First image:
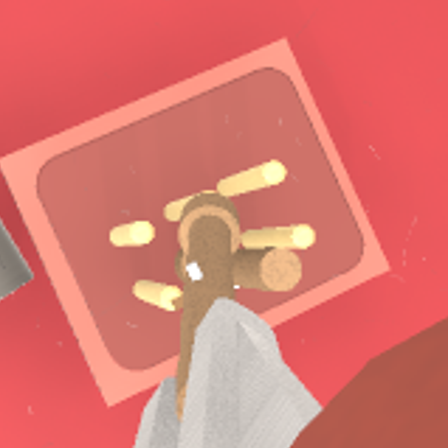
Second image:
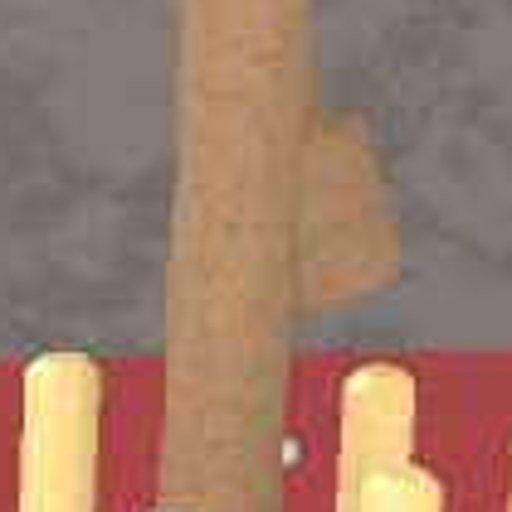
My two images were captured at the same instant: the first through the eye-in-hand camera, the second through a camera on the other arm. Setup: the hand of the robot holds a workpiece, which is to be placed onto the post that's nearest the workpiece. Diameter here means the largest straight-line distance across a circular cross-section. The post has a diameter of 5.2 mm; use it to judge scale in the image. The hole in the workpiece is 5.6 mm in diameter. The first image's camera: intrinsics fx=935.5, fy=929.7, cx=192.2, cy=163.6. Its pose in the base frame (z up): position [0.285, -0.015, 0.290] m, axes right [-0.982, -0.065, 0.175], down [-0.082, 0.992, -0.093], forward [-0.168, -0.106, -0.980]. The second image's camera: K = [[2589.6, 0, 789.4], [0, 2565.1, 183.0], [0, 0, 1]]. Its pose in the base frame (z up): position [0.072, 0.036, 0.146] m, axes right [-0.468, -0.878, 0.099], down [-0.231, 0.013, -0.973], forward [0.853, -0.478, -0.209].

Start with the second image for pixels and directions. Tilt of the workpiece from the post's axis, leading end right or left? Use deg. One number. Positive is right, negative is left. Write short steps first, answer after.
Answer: Leading end at (325, 291)
10 mm back along its center line: (284, 163)
If it were straight, that would be at (333, 159)
The difference has a component of 49.0 px left
At about 14.11 px/mm, that's 49.0 / 14.11 = 3.5 mm
Its back end leans asin(3.5 / 10) = 20° that way, so its leading end points right
=> 20
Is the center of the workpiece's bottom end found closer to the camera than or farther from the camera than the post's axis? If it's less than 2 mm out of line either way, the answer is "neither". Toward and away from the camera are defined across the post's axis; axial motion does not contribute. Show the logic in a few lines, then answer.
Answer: Leading end at (325, 291), post at (381, 371)
Gap along the axis ≈ 6.0 mm
Pushed straight on, it lands at (320, 370)
Its miss has a component of 1.9 px closer to the camera
Scale that way ≈ 3.95 px/mm
Offset = 1.9 / 3.95 = 0.5 mm
=> neither
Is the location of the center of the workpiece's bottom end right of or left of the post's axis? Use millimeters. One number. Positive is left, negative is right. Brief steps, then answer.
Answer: Leading end at (325, 291), post at (381, 371)
Gap along the axis ≈ 6.0 mm
Pushed straight on, it lands at (320, 370)
Its miss has a component of 61.2 px left
Scale that way ≈ 13.77 px/mm
Offset = 61.2 / 13.77 = 4.4 mm
=> 4.4
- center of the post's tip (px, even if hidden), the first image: (210, 201)
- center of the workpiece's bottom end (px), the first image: (209, 220)
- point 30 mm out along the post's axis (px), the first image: (241, 193)
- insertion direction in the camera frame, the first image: [-0.18, 0.09, 0.98]
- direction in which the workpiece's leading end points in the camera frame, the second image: [0.26, 0.95, 0.20]
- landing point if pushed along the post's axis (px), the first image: (204, 221)
